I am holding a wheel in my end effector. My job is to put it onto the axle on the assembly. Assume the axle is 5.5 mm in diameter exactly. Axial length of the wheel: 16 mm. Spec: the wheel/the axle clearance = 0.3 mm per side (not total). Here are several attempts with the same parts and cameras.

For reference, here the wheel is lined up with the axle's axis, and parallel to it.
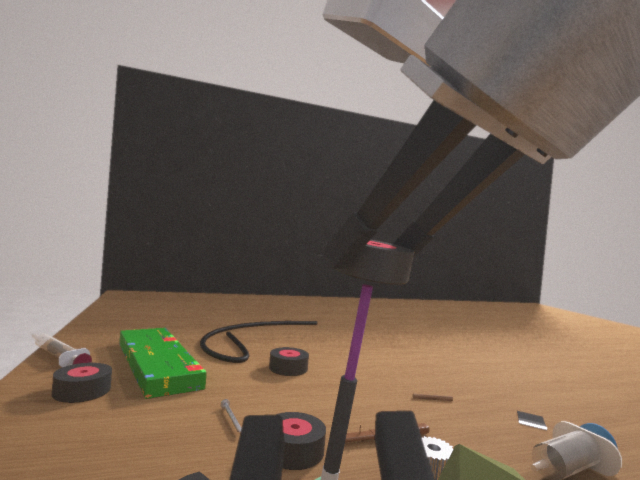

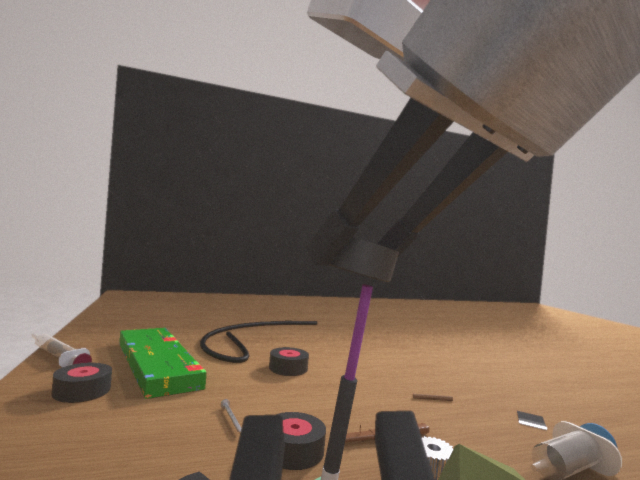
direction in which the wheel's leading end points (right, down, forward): [-0.29, 0.96, -0.01]

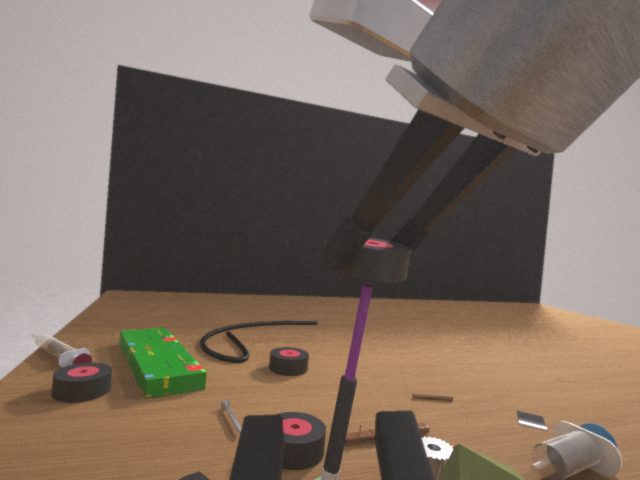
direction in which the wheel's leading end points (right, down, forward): [-0.13, 0.98, 0.16]

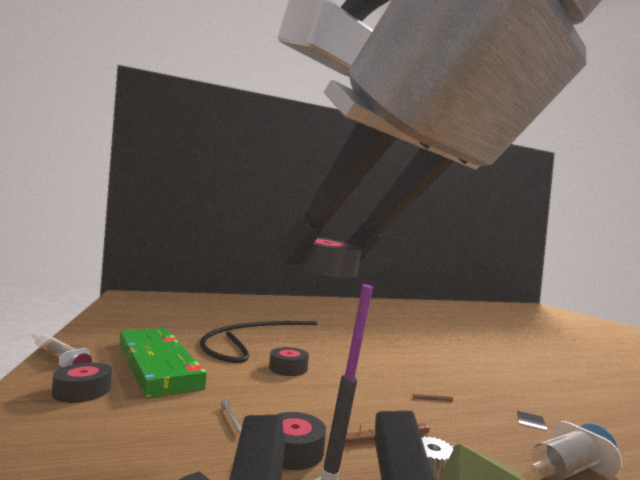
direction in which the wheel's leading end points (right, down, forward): [-0.18, 0.98, 0.11]

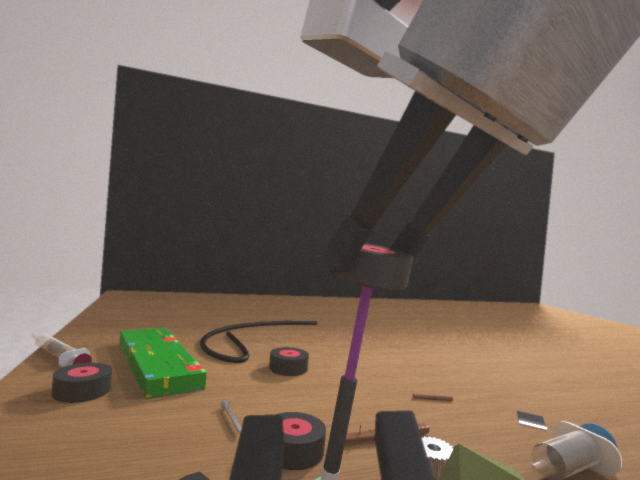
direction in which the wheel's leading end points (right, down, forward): [-0.18, 0.98, 0.11]

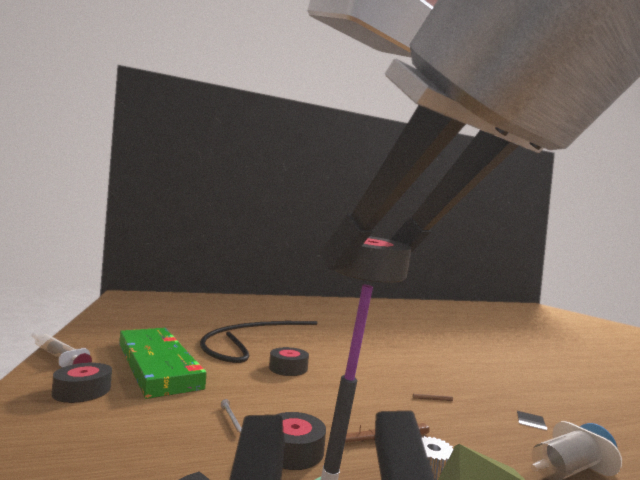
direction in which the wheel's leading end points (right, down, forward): [-0.13, 0.98, 0.16]

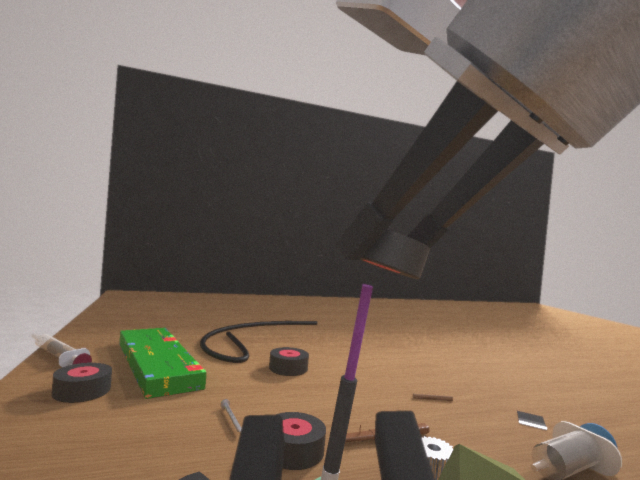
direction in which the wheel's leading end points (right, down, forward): [-0.34, 0.94, -0.06]

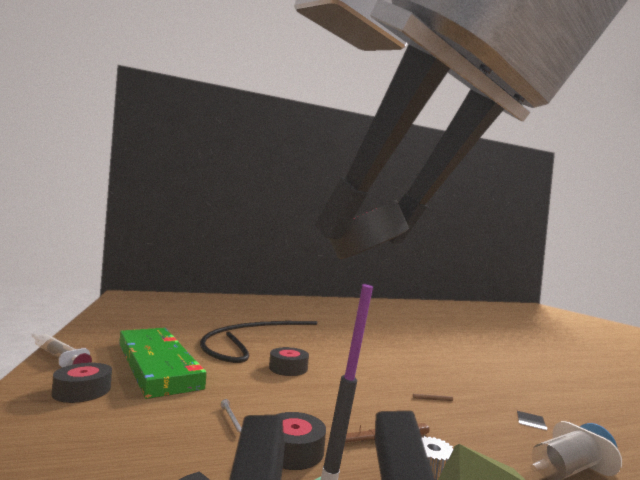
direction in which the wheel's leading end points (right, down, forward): [0.41, 0.91, 0.02]
